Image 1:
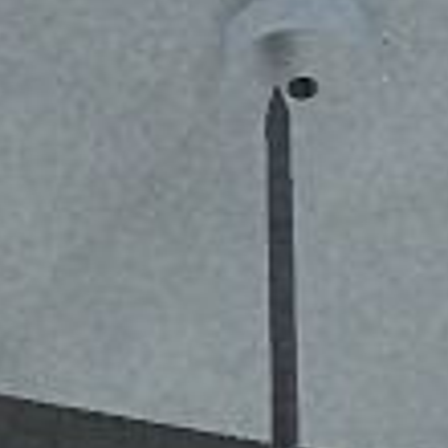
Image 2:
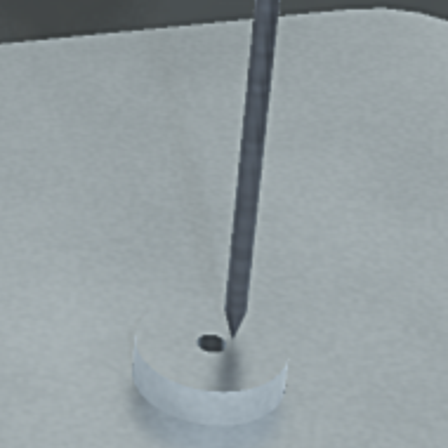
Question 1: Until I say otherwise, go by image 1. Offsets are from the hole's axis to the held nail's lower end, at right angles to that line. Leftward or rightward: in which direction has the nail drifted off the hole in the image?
Leftward

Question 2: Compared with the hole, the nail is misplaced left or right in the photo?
Left
